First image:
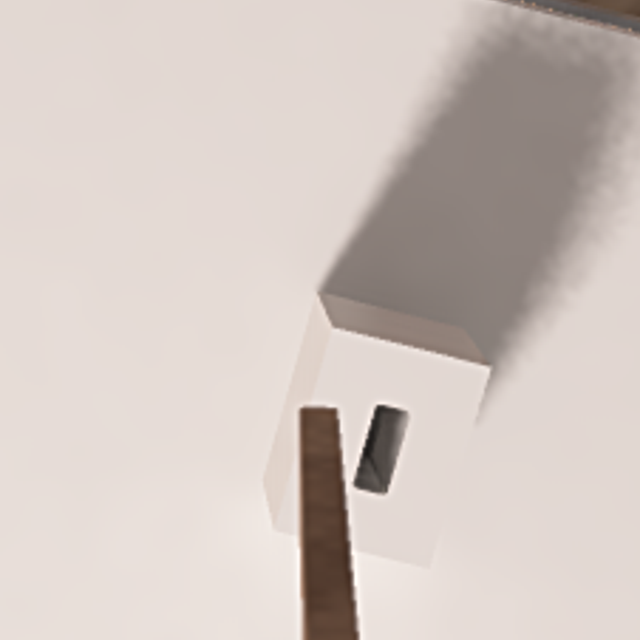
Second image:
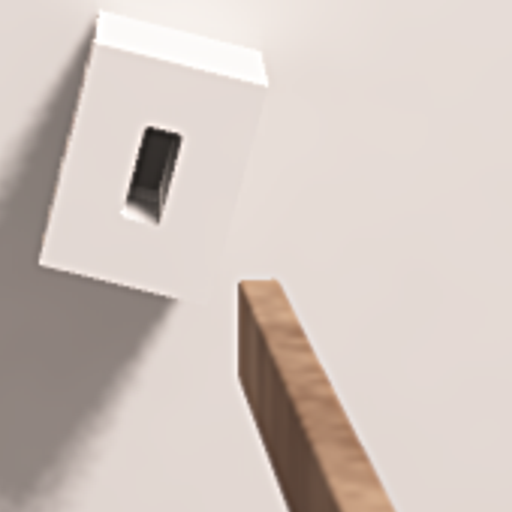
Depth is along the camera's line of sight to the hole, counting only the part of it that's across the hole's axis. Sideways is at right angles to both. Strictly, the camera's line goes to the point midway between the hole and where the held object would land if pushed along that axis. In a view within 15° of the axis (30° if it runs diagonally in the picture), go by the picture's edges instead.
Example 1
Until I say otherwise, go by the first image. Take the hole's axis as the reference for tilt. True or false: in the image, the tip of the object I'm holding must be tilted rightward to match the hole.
False

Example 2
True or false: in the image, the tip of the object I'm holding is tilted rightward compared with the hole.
True

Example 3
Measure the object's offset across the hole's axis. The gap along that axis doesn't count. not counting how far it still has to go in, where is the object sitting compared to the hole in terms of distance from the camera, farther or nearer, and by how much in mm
nearer, 10 mm

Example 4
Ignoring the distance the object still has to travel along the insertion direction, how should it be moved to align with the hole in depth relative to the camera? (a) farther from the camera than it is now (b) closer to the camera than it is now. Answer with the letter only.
a

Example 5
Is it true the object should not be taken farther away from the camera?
No

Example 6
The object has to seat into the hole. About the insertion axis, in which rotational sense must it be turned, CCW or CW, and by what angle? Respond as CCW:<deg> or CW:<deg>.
CW:15

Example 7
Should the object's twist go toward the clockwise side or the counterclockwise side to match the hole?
clockwise

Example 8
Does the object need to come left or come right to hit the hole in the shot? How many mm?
Right, 6 mm

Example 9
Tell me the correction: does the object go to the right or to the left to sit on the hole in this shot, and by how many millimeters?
To the right, 6 millimeters
